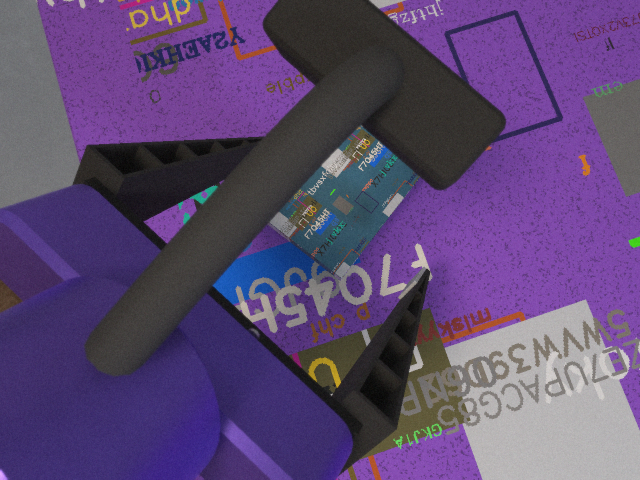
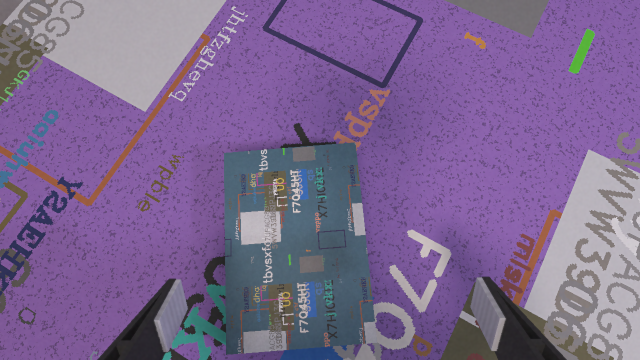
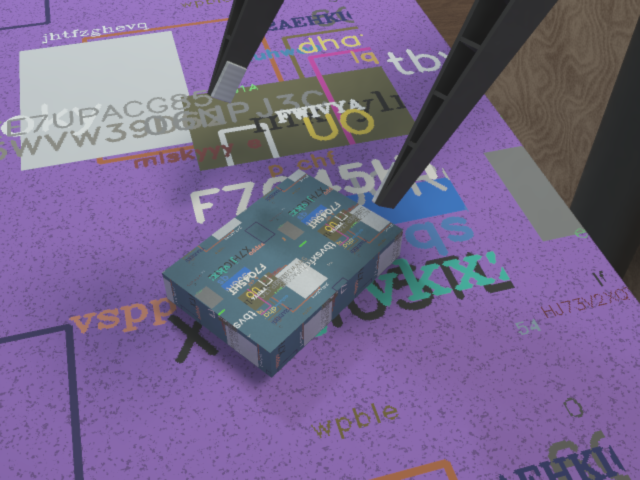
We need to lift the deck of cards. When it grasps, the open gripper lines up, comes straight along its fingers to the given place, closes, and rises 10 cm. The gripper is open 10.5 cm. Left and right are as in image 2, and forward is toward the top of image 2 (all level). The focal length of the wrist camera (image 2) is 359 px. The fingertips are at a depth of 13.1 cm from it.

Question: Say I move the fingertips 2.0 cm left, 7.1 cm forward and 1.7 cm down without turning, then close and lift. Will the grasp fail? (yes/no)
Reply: yes

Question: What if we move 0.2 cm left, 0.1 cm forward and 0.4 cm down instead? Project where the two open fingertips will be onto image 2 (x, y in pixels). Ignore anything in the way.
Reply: (183, 290) and (462, 288)

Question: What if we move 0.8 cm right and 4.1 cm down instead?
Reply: (234, 288) and (455, 287)

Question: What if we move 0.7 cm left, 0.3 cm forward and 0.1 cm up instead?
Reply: (164, 285) and (453, 283)

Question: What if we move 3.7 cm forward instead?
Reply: (193, 194) and (462, 191)

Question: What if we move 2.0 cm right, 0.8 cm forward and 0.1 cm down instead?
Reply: (239, 271) and (524, 269)

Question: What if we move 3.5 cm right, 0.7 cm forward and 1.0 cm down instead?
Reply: (282, 273) and (550, 271)

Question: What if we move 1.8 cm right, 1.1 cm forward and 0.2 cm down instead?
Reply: (237, 262) and (517, 259)

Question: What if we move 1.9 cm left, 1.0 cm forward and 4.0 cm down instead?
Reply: (180, 267) and (398, 265)
